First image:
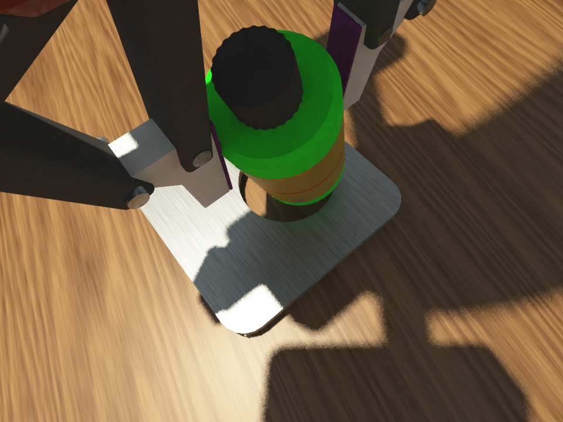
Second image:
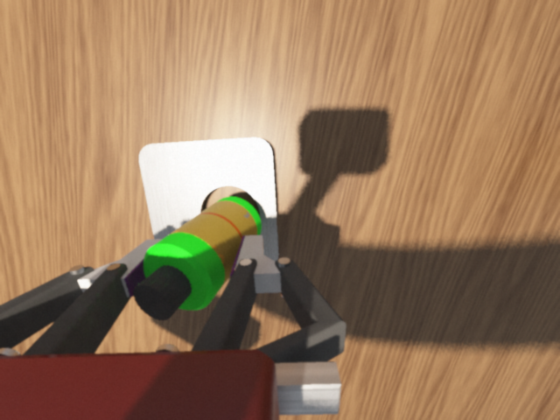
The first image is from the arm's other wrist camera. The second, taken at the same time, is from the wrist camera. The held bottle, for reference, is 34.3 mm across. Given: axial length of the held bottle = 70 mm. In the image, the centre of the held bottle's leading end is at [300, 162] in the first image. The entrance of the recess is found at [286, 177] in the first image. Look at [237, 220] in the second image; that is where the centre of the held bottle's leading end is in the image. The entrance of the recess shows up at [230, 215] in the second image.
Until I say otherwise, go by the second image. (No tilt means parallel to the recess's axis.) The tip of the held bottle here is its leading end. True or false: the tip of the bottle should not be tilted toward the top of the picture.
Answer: True
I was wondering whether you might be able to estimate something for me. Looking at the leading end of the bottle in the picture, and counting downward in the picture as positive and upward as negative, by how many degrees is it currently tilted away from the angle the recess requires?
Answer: -10°
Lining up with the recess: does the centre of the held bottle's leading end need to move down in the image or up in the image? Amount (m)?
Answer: 0.0018 m up
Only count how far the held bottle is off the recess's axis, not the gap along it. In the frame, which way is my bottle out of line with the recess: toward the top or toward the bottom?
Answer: bottom
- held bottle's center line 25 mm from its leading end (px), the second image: [216, 241]
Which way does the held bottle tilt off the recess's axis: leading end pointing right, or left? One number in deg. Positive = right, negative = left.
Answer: 16
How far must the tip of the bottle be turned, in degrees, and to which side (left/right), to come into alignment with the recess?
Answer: 16 degrees, left
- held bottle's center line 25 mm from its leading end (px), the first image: [290, 142]
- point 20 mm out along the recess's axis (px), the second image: [222, 224]
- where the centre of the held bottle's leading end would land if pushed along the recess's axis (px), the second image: [239, 217]
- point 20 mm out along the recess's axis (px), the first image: [283, 148]
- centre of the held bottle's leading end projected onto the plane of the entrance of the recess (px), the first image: [300, 172]
